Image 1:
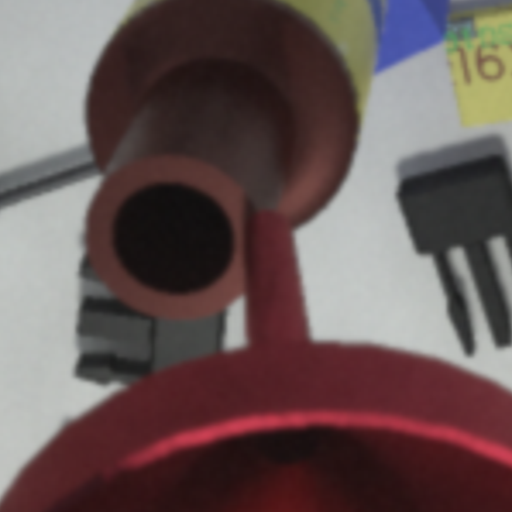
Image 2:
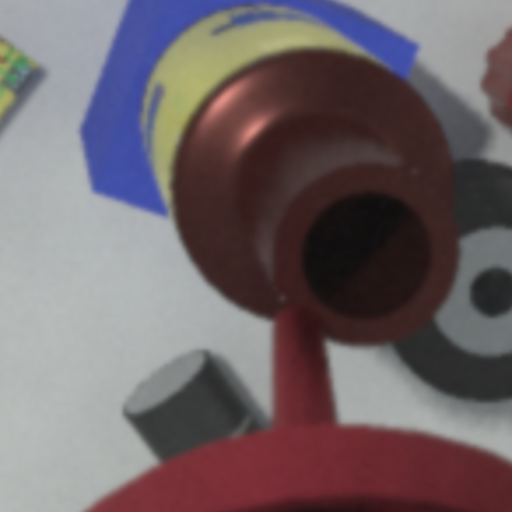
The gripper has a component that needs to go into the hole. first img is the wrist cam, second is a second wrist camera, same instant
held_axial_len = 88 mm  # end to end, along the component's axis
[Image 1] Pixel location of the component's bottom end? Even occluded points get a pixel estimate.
(268, 233)
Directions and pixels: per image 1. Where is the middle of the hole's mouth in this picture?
(173, 239)
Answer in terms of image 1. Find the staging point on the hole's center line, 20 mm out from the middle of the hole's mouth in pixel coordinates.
(140, 319)
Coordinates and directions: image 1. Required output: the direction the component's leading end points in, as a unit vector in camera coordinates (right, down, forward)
[-0.01, -0.59, 0.81]
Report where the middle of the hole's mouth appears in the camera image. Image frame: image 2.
(367, 256)
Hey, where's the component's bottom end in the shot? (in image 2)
(297, 330)
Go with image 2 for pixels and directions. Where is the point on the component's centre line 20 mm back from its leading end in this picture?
(304, 407)
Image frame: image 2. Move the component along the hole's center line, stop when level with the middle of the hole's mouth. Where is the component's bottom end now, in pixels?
(296, 328)
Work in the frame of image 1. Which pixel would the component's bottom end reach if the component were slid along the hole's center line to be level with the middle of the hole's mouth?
(268, 230)
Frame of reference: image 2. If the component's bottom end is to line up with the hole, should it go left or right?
Right
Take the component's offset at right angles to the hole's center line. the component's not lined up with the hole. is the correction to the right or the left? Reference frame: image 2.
to the right
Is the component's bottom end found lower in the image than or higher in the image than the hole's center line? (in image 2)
Lower
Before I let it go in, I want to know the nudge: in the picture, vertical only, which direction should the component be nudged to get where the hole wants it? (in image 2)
Up
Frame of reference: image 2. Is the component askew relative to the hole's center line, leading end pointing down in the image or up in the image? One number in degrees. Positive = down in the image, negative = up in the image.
-7
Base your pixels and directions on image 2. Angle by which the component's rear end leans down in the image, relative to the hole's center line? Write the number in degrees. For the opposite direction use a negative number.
+7
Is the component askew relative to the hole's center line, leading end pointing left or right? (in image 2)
Right
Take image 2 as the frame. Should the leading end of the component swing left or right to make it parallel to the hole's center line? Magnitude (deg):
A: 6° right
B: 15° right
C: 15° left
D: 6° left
D
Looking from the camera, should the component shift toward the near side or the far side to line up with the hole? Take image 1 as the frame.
Far side
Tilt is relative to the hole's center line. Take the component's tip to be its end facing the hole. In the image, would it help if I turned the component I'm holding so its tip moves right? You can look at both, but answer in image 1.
Yes
